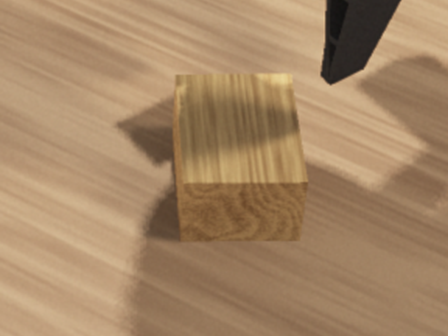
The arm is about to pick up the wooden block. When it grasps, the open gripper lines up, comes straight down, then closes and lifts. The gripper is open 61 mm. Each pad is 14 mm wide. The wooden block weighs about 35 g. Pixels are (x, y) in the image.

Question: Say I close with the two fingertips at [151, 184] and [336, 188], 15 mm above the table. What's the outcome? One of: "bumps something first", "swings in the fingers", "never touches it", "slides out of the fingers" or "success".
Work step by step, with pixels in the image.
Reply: Way in: clear.
The fingers overlap it by 12 mm from their tips.
Width at the pads: 39 mm
Once gripped, the pads press on it head-on.
Weight: about 35 g
Center of mass: [236, 156], 16 mm horizontally from the middle of where it's gripped
The pads can hold that.
Answer: success
